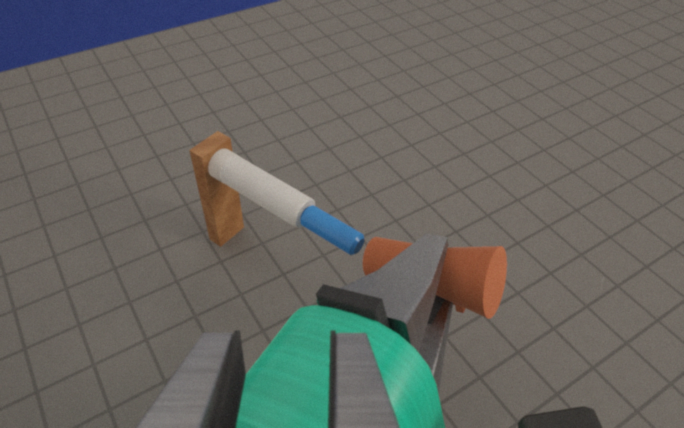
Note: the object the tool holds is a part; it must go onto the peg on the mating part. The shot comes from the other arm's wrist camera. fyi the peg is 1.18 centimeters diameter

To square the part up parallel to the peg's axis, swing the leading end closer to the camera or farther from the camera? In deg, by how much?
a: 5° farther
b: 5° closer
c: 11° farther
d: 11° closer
d

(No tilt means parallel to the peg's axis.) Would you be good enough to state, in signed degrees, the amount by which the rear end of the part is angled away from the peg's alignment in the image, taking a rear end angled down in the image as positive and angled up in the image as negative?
-17°

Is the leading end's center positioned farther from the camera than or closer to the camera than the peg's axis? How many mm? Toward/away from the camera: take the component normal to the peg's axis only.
Farther, 1.9 mm

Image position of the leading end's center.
(372,257)

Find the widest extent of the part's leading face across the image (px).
42 px

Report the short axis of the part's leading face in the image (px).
19 px

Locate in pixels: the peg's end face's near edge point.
(356,244)

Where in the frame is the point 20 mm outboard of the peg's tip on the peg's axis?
(393,266)

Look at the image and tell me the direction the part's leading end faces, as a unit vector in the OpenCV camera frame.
[-0.84, -0.13, 0.53]

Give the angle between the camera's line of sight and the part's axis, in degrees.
62°

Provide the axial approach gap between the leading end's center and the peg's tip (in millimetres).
8.2 mm

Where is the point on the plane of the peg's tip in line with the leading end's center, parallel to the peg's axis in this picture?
(359,249)

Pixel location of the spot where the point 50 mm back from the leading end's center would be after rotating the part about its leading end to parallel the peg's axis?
(465,312)
